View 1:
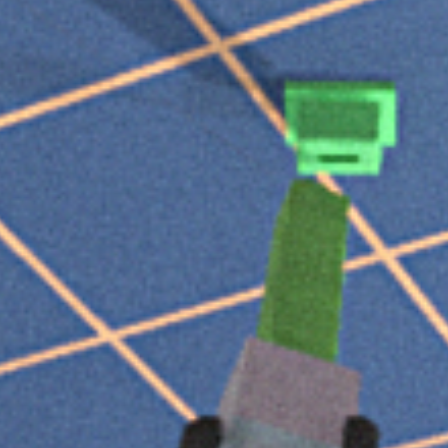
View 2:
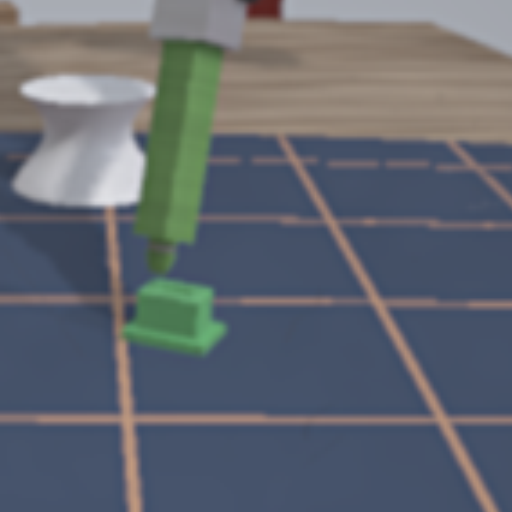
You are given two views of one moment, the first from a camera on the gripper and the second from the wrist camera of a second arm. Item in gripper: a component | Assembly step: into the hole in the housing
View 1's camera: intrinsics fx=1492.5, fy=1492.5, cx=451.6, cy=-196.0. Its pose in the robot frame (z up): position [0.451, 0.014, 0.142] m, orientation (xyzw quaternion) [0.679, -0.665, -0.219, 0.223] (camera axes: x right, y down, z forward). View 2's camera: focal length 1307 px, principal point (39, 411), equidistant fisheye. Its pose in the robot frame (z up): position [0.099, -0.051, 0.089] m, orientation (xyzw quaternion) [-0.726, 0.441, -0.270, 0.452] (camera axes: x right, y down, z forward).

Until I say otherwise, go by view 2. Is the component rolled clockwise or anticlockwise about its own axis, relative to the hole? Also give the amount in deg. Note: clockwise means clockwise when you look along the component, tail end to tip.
Hard to tell from this view: probably between 47.0° clockwise and 16.0° clockwise. I'd look again from closer, or from another side.
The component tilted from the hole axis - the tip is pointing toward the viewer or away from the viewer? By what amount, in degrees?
Toward, 17.1°
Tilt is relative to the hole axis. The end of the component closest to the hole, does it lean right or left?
It leans left.
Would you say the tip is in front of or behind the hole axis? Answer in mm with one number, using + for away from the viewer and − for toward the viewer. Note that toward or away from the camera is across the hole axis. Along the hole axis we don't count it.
-1
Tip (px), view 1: (315, 184)
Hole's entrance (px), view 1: (337, 158)
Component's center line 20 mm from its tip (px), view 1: (304, 275)
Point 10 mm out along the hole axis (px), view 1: (332, 219)
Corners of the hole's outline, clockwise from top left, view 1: (315, 154), (359, 154), (359, 163), (315, 162)
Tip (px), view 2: (157, 273)
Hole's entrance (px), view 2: (175, 289)
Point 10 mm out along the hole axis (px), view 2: (177, 233)
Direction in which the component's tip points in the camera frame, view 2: [-0.15, 0.97, 0.17]
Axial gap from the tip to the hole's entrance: 3 mm
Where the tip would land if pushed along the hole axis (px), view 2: (156, 289)
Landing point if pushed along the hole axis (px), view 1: (317, 166)
